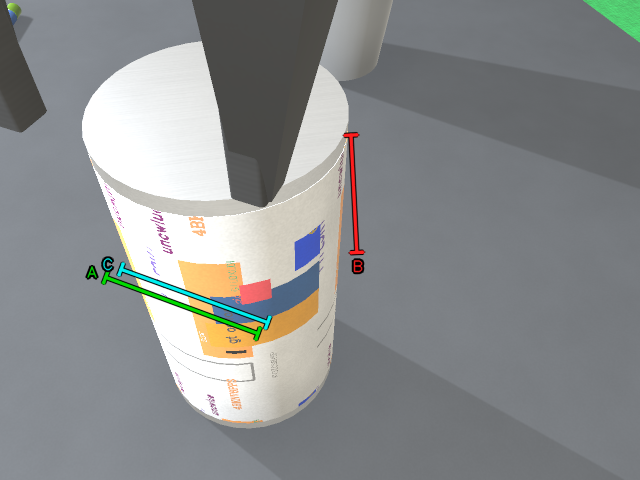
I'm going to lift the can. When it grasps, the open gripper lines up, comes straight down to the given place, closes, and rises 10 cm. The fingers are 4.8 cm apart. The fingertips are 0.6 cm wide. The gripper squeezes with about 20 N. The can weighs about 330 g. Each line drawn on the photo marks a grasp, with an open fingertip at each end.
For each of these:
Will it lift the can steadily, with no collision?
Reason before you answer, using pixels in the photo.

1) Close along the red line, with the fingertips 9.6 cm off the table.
Open fingertips: [356, 252] and [350, 135]
Way in: clear.
The fingers overlap it by 2.1 cm from their tips.
They meet a corner or a slope.
That's too steep for friction to hold.
Answer: No.
